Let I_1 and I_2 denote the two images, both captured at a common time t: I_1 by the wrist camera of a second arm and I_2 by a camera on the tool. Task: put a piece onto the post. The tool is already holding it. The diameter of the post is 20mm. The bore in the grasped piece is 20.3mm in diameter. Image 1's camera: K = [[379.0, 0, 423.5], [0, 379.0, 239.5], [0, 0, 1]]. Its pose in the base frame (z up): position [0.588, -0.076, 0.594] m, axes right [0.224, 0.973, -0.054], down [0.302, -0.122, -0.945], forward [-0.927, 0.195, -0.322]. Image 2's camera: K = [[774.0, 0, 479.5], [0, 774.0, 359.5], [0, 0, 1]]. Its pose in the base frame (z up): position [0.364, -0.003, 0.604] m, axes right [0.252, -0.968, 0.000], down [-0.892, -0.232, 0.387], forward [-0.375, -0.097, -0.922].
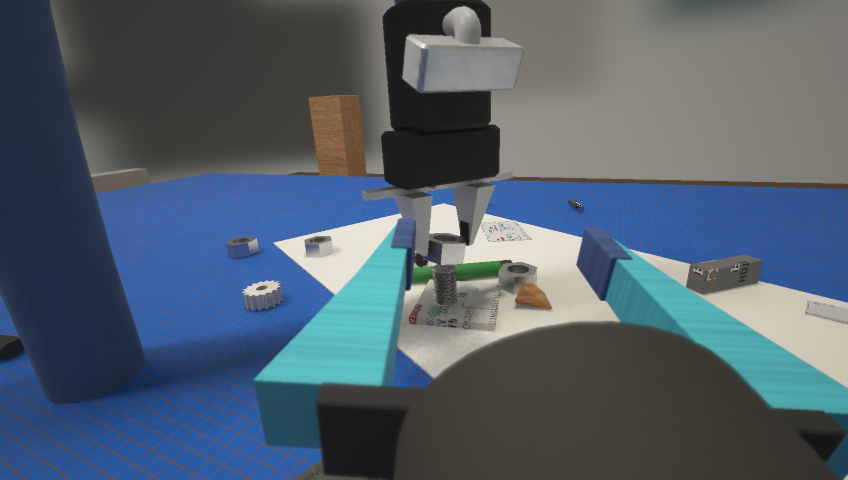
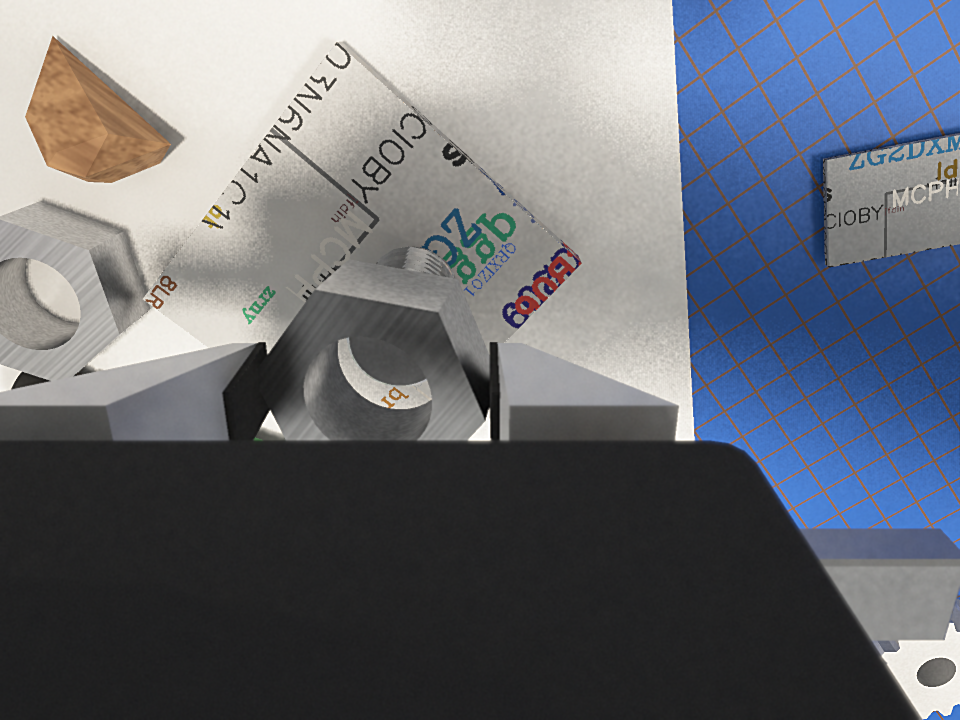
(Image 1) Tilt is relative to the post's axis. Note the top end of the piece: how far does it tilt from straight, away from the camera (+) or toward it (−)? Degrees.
4°
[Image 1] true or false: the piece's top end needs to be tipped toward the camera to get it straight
true
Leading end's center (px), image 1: (443, 258)
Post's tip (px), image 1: (444, 267)
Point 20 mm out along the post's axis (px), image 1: (443, 244)
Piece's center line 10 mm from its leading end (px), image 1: (444, 246)
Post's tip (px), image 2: (398, 340)
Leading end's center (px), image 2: (394, 356)
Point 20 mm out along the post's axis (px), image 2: (386, 386)
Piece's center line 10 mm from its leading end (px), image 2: (379, 379)
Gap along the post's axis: 7.9 mm
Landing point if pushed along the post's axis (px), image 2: (398, 340)
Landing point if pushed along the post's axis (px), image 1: (444, 267)
